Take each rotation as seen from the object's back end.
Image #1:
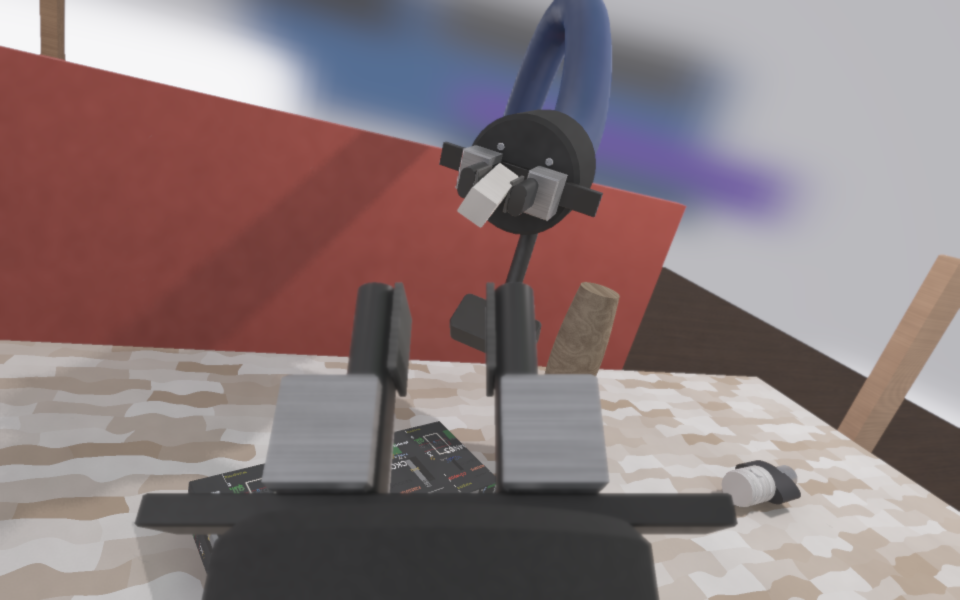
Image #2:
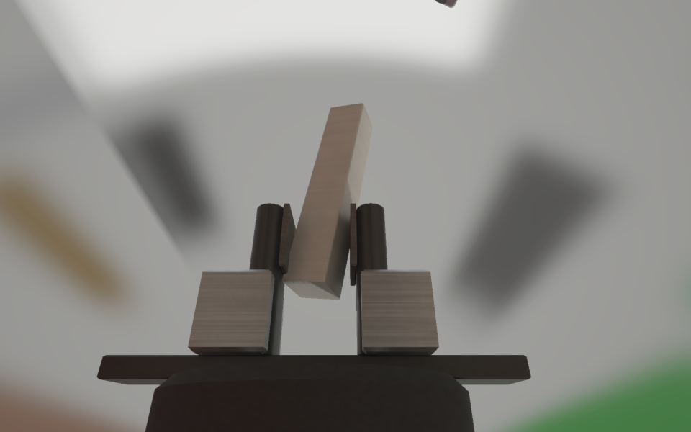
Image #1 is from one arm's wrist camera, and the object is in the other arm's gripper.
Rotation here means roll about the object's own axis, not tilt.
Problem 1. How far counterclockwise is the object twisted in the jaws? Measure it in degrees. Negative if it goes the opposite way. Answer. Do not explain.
19.4

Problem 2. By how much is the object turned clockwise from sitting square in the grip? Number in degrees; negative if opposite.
-19.4
